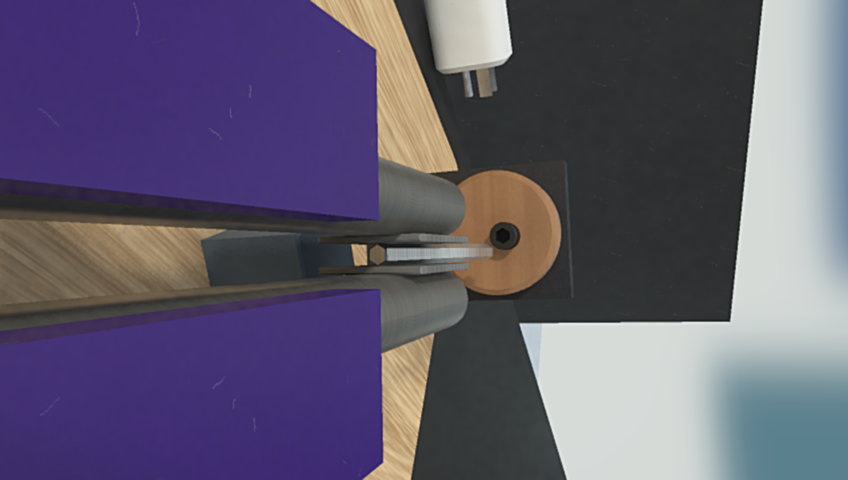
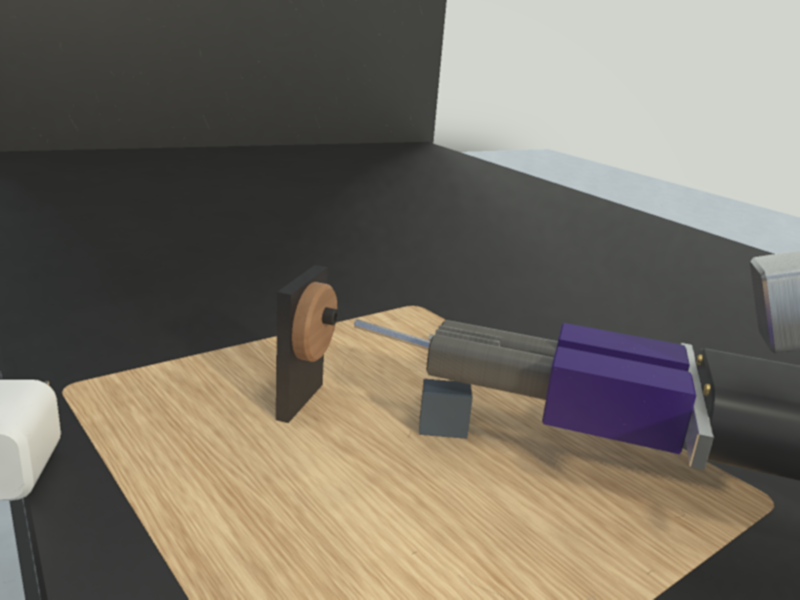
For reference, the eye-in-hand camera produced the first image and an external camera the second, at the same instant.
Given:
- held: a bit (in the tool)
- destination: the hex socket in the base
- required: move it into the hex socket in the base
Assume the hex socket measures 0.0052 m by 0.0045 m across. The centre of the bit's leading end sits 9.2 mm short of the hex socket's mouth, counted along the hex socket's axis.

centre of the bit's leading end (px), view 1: (486, 251)
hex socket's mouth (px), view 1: (502, 235)
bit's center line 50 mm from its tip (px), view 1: (412, 253)
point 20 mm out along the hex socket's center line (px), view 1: (487, 234)
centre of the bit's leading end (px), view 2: (355, 323)
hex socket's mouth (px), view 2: (335, 317)
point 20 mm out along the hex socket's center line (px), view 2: (371, 324)
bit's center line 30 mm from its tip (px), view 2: (408, 339)
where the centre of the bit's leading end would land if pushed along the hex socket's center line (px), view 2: (338, 319)
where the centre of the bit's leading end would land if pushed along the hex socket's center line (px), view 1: (493, 251)
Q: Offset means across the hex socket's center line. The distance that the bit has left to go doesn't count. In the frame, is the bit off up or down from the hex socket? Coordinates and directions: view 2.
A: down
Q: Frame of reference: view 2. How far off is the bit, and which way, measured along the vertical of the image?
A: 0.9 mm toward the bottom
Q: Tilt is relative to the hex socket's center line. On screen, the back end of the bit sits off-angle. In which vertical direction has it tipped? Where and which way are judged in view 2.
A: Down
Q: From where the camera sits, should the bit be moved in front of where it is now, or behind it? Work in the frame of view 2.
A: in front
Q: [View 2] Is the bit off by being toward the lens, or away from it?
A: Away from the lens, 5.9 mm.
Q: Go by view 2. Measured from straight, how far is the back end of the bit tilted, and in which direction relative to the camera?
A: 3°, away from the camera
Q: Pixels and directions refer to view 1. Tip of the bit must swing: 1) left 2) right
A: 1
